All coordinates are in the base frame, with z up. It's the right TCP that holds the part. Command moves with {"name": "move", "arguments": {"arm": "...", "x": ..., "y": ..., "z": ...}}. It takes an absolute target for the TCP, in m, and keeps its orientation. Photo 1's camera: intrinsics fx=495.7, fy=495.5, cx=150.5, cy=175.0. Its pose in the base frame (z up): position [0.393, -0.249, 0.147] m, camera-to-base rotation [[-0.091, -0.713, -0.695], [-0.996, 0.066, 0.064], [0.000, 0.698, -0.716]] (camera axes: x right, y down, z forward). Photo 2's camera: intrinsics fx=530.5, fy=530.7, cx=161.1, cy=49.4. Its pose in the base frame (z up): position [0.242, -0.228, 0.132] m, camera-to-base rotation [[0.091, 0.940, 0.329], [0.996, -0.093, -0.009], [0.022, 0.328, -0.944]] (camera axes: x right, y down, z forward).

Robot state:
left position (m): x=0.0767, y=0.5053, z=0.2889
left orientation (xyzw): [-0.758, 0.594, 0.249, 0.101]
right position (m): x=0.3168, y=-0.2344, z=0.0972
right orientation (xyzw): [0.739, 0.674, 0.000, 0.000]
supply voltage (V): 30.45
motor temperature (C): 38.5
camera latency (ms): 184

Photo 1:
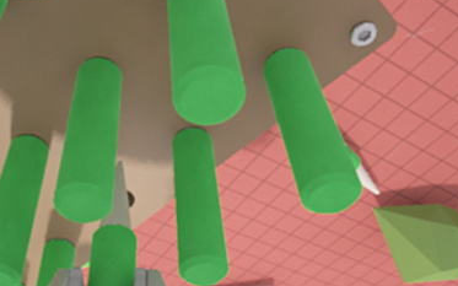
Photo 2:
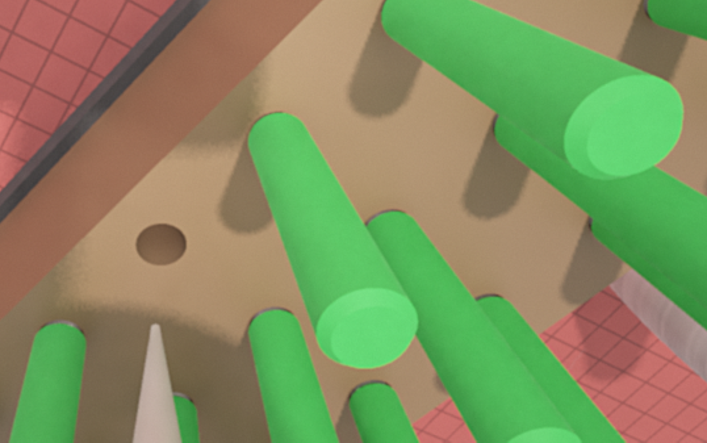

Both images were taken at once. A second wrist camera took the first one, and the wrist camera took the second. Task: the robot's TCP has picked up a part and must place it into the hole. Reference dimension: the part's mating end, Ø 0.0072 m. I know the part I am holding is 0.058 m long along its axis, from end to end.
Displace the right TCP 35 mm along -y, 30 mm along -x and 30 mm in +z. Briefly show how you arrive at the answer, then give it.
Now at x=0.3168, y=-0.2344, z=0.0972
Move by x=-0.0300, y=-0.0350, z=0.0300
x: 0.3168 - 0.0300 = 0.2868
y: -0.2344 - 0.0350 = -0.2694
z: 0.0972 + 0.0300 = 0.1272
Answer: {"name": "move", "arguments": {"arm": "right", "x": 0.2868, "y": -0.2694, "z": 0.1272}}
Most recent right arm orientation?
[0.739, 0.674, 0.000, 0.000]
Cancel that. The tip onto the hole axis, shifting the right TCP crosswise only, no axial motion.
{"name": "move", "arguments": {"arm": "right", "x": 0.3019, "y": -0.2320, "z": 0.0972}}
